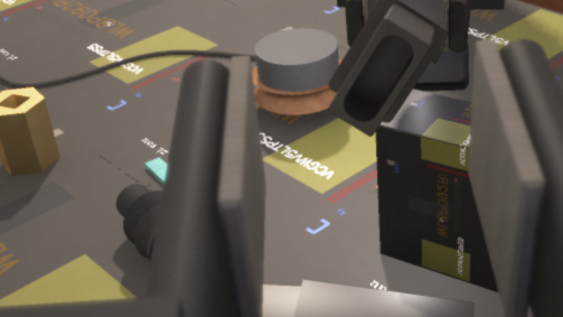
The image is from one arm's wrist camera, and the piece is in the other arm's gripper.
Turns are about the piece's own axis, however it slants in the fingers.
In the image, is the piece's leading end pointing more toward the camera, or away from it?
Toward
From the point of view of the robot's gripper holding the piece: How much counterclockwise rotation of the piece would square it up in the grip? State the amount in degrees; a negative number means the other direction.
-32
